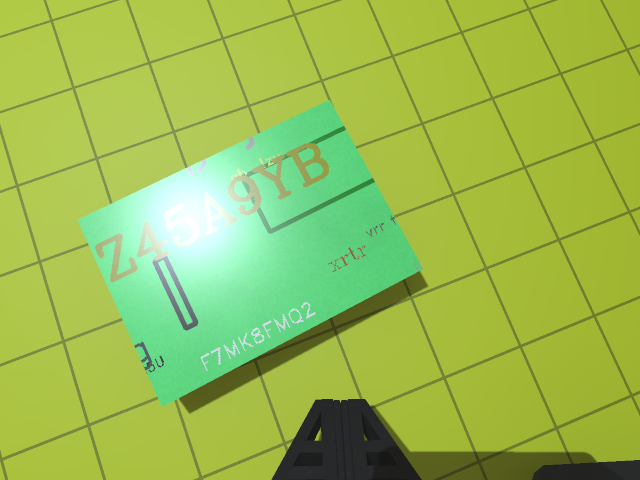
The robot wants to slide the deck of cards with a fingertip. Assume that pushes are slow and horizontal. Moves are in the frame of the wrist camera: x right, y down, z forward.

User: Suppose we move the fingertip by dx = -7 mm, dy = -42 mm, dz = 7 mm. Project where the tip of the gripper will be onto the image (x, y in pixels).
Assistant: [316, 260]

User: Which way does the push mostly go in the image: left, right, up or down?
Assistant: up

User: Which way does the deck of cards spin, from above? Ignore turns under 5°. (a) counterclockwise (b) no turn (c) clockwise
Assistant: a

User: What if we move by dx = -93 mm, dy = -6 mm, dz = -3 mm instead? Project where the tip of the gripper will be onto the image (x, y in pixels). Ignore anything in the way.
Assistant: [11, 388]

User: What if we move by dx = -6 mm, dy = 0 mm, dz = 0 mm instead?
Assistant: [318, 406]

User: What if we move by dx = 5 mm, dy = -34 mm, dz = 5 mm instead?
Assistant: [355, 288]
